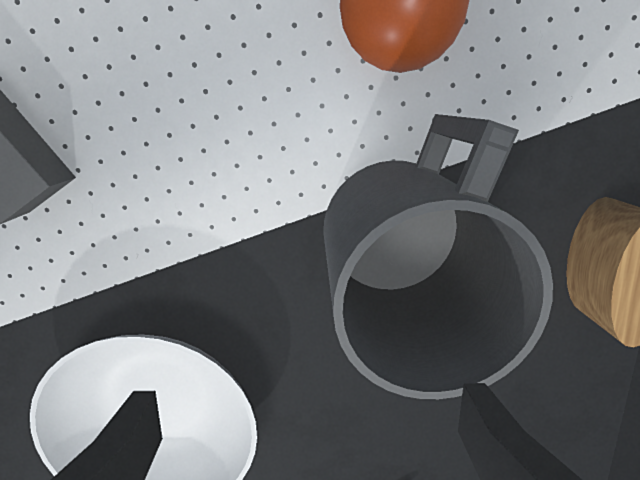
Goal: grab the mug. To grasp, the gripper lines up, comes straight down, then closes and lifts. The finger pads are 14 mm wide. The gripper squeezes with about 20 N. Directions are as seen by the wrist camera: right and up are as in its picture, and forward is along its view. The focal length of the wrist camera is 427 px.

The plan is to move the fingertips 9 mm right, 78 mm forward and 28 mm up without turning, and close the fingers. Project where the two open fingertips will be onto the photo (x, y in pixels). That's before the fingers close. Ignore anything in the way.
(249, 273) and (421, 270)

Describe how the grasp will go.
It's held firmly, and lifts cleanly.
